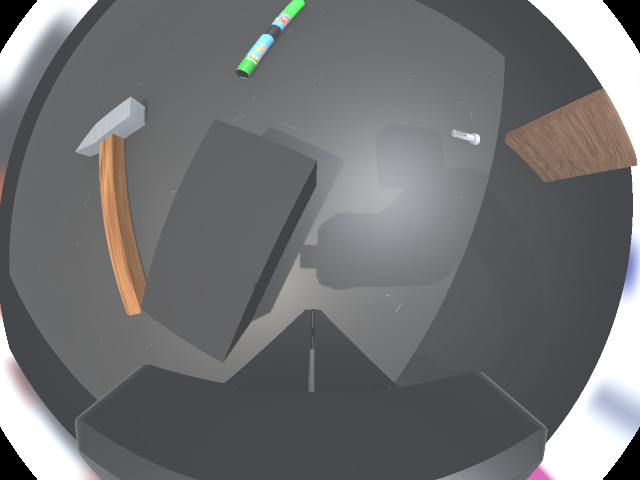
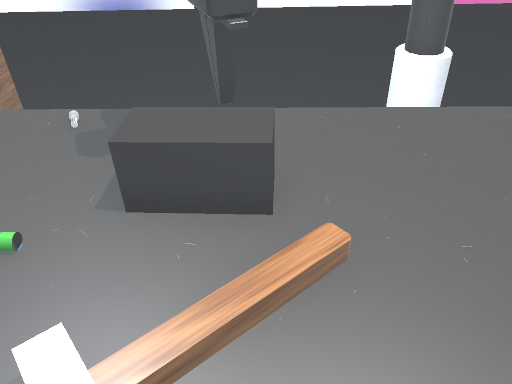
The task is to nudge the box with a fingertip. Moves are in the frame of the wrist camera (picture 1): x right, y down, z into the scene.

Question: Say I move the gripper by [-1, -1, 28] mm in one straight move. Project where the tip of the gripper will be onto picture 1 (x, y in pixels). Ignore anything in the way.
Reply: [313, 305]

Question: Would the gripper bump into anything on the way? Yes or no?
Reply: No

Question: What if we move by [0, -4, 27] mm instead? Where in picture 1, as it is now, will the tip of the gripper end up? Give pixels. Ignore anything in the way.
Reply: [313, 302]

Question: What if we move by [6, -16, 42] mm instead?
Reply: [321, 282]
